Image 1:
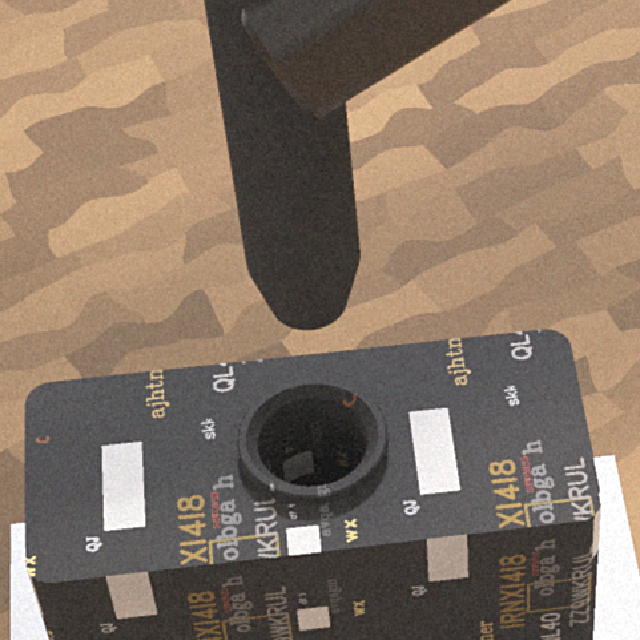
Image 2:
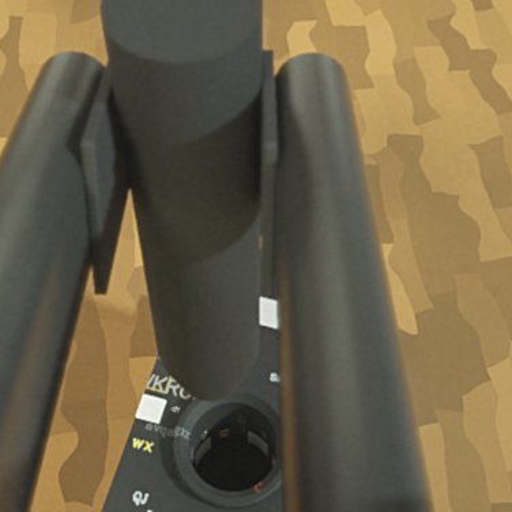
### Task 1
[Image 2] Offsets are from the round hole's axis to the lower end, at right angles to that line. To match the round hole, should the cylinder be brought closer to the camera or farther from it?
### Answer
Farther

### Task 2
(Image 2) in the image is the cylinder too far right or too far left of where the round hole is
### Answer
too far left

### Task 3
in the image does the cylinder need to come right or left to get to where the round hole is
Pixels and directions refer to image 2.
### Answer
right

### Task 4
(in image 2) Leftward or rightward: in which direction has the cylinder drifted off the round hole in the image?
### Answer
Leftward
